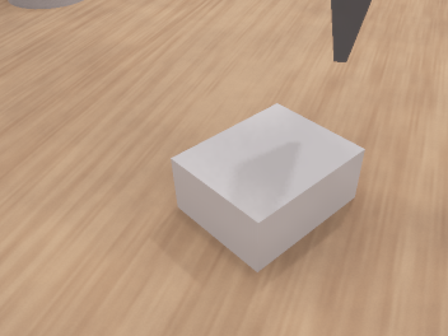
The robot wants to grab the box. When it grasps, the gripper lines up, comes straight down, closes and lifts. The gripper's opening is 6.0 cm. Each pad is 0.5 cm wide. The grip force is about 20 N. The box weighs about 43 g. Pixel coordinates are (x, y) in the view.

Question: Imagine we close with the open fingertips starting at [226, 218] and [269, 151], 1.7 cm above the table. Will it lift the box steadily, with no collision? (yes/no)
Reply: no
